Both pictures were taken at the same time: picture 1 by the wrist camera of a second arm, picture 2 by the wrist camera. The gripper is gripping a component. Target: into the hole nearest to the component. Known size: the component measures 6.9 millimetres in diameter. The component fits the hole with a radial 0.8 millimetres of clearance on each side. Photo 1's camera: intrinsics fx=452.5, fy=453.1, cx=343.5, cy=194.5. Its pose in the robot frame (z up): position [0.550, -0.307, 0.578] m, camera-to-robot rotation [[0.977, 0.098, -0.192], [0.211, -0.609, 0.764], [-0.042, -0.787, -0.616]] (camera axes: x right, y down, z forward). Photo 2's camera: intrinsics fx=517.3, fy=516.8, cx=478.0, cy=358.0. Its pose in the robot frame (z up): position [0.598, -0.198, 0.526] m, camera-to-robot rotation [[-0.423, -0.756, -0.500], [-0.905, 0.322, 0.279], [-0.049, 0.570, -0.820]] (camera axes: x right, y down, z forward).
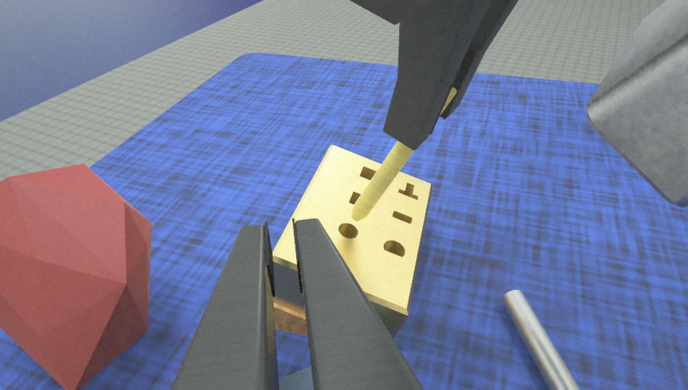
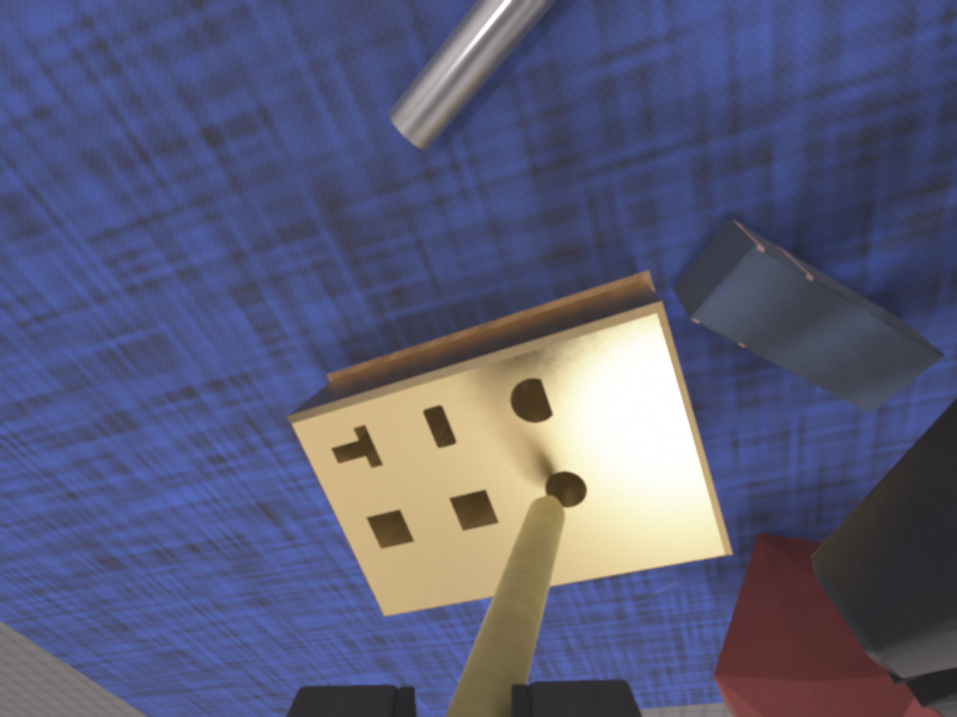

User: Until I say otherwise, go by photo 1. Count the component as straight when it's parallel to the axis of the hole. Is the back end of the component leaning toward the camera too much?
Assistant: No
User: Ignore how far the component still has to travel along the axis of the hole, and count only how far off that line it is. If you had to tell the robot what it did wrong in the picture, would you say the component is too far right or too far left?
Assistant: I'd say it's too far right.
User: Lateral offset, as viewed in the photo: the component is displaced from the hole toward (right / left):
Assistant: Right
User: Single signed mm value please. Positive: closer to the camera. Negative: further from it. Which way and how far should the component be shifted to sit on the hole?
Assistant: 2.9
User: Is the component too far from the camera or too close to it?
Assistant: Too far from the camera, by 2.9 mm.
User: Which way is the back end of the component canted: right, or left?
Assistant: It's canted right.
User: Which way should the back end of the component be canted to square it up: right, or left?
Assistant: It should be canted left.
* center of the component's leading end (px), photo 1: [355, 217]
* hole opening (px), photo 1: [348, 230]
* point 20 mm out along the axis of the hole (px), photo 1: [362, 195]
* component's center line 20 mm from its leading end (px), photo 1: [379, 183]
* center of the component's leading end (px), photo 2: [549, 504]
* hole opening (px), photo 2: [565, 489]
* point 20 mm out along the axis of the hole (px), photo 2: [565, 555]
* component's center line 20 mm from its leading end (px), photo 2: [532, 559]
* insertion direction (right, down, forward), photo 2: [0.17, -0.30, 0.94]
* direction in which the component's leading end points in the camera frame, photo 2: [0.27, -0.16, 0.95]
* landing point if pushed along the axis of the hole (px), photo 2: [550, 489]
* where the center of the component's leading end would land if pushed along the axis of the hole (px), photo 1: [351, 226]
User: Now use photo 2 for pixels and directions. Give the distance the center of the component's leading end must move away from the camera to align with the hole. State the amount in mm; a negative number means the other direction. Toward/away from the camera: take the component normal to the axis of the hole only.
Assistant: -0.2
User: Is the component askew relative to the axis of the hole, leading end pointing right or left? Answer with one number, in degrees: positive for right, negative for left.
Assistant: 5.9
